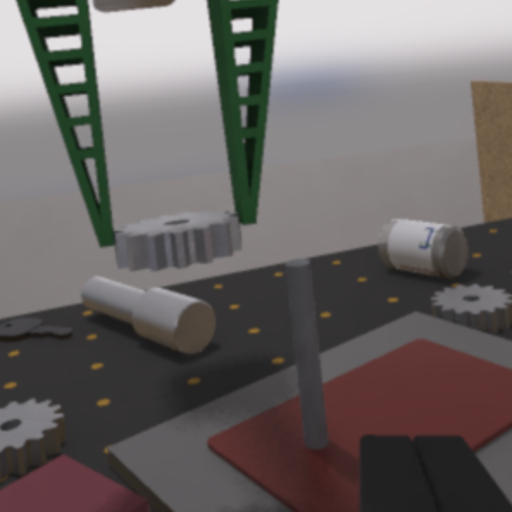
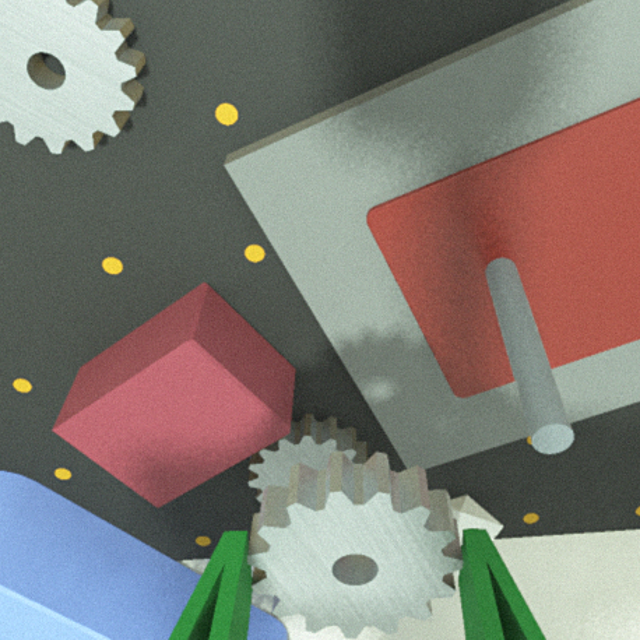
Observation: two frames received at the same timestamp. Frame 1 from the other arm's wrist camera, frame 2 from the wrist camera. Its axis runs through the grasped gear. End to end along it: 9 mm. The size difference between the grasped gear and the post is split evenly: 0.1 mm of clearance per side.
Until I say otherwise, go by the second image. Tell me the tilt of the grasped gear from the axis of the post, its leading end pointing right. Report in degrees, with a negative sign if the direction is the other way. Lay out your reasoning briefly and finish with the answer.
Leading end at (354, 527)
10 mm back along its center line: (355, 575)
If it were straight, that would be at (355, 578)
The difference has a component of 0.8 px right
At about 6.2 px/mm, that's 0.8 / 6.2 = 0.1 mm
Its rear end leans asin(0.1 / 10) = 1° that way, so its leading end points left
Answer: -1
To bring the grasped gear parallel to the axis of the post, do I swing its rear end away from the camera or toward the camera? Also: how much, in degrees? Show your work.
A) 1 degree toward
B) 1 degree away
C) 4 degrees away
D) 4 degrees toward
Leading end at (354, 527)
10 mm back along its center line: (355, 575)
If it were straight, that would be at (355, 578)
The difference has a component of 2.9 px toward the camera
At about 3.93 px/mm, that's 2.9 / 3.93 = 0.7 mm
Its rear end leans asin(0.7 / 10) = 4° that way, so its leading end points away from the camera
Answer: C
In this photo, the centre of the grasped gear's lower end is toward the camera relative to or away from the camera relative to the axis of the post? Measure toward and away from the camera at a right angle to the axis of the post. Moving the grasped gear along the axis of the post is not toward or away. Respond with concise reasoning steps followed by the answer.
The second image: leading end at (354, 527), post at (552, 439)
The first image: leading end at (180, 254), post at (297, 262)
Let g be the gap along the axis, d the offset away from the second image's camera, and s the offset to the right in the second image
s ≈ -36.0 mm
In the second image it looks 6.1 mm out along the axis: 0.73 g + 0.67 d + 0.12 s = 6.1
In the first image it looks 5.1 mm out along the axis: 0.96 g - 0.27 d + 0.11 s = 5.1
Solving: g = 10.6 mm, d = 4.0 mm
Answer: away
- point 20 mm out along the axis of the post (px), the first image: (290, 196)
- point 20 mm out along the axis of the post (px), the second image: (581, 532)
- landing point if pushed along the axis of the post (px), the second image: (354, 480)
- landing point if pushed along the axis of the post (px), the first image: (184, 293)
